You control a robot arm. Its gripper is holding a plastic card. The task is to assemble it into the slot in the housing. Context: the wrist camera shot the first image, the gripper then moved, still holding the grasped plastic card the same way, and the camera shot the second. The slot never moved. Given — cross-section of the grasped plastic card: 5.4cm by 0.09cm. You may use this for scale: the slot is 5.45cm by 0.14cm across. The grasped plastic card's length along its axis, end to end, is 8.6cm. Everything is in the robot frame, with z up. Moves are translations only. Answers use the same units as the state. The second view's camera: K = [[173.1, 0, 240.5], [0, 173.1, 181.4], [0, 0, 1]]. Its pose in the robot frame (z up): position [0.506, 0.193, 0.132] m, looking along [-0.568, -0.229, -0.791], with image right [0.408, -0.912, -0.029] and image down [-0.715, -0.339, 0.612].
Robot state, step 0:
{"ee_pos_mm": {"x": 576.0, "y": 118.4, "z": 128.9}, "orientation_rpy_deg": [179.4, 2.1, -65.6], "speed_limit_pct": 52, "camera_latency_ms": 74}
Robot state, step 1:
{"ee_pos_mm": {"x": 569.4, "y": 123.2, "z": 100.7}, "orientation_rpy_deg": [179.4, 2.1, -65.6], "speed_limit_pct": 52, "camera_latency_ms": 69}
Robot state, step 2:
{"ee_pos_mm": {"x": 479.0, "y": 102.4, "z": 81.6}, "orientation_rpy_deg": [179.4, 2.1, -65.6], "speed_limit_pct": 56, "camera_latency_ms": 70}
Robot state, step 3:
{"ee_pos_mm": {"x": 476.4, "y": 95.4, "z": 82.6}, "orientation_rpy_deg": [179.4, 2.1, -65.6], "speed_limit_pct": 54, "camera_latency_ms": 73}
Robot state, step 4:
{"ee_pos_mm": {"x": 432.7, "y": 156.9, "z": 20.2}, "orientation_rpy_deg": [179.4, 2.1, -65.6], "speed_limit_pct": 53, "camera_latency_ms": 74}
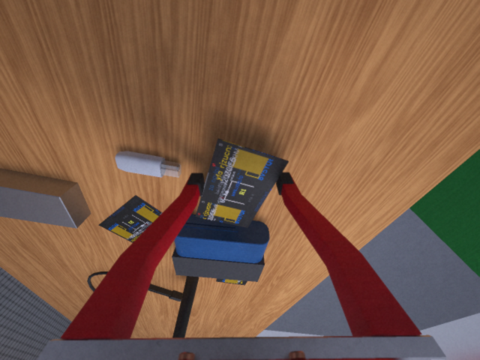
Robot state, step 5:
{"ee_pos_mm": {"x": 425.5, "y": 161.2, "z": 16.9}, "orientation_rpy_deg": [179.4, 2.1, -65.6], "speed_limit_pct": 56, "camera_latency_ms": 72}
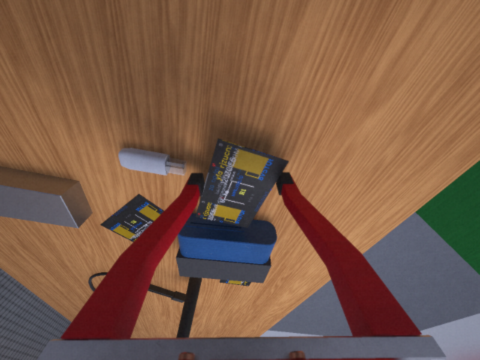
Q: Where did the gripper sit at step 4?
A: {"x": 432.7, "y": 156.9, "z": 20.2}
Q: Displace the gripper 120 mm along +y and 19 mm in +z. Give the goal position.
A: {"x": 425.5, "y": 281.2, "z": 35.9}
